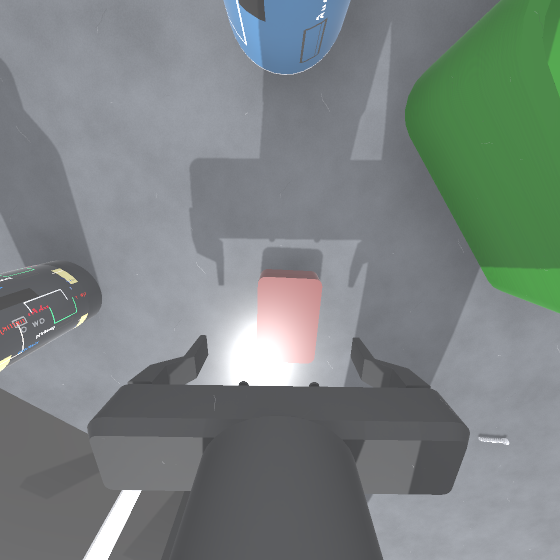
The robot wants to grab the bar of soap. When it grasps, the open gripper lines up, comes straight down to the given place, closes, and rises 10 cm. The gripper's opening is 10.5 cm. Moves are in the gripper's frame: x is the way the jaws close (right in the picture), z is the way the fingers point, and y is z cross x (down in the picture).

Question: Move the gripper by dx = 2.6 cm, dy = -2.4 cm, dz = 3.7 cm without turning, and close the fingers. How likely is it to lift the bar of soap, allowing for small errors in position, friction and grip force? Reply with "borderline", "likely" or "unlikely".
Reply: likely

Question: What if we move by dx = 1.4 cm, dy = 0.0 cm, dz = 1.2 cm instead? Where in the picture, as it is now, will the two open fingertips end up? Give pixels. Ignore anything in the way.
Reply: (229, 336) and (364, 338)

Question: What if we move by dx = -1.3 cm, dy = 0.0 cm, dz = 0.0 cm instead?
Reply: (189, 345) and (333, 347)

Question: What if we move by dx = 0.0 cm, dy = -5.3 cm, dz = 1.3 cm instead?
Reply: (206, 269) and (354, 271)

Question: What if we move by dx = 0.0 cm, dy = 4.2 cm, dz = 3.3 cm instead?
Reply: (222, 363) and (335, 365)
